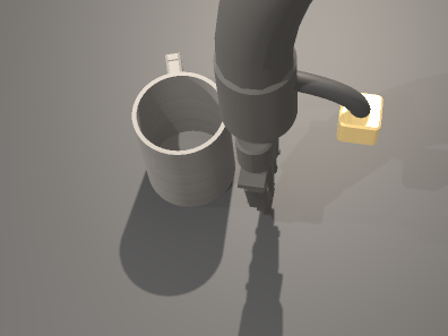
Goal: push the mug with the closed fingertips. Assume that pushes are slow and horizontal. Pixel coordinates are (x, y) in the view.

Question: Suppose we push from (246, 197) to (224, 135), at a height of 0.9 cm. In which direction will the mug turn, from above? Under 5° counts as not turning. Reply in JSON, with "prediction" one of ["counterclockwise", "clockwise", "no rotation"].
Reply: {"prediction": "counterclockwise"}
